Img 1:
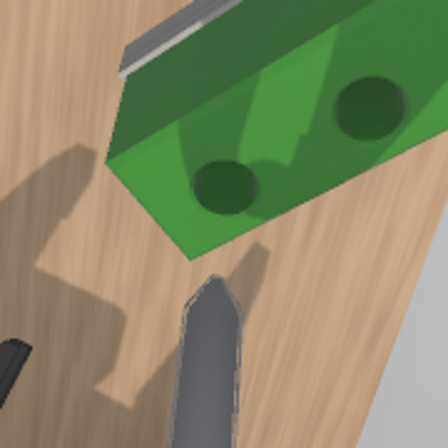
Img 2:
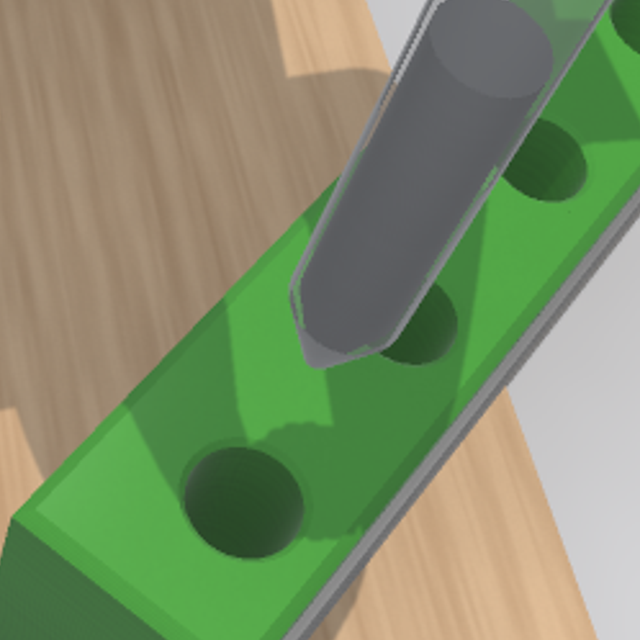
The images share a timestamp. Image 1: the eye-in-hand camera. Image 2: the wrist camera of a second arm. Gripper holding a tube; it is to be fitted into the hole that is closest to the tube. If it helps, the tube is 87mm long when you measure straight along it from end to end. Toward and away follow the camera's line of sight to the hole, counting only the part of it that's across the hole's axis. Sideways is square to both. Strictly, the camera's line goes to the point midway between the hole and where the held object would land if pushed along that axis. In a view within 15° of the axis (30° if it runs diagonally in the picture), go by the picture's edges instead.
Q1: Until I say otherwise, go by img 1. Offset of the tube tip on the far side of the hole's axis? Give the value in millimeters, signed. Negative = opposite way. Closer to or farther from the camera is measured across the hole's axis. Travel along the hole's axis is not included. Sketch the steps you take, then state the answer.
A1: Img 1: tip at (216, 279), hole at (225, 190)
Img 2: tip at (317, 356), hole at (246, 499)
Let g be the gap along the axis, d the offset away from img 1's camera, and s the offset to the right in img 1
s ≈ -0.3 mm
In img 1 it looks 17.7 mm out along the axis: 0.57 g + 0.82 d = 17.7
In img 2 it looks 16.3 mm out along the axis: 0.48 g - 0.65 d + 0.59 s = 16.3
Solving: g = 32.7 mm, d = -1.2 mm
So: -1.2
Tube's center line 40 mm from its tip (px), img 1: (203, 428)
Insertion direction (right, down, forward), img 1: [0.04, -0.74, 0.67]
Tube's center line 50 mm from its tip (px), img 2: (501, 27)
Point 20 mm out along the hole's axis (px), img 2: (290, 422)
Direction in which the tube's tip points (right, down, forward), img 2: [-0.28, 0.41, 0.87]
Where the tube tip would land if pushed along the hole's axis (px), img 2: (241, 491)
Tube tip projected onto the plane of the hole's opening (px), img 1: (224, 186)
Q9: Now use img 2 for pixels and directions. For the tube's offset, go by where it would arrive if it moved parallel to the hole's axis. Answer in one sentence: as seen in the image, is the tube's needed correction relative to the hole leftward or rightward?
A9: Its needed correction is rightward.
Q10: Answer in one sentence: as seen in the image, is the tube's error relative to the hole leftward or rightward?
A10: Its error is leftward.
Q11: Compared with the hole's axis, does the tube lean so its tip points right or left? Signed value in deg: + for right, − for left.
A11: 0
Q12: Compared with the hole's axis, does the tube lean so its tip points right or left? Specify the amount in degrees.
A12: 0°
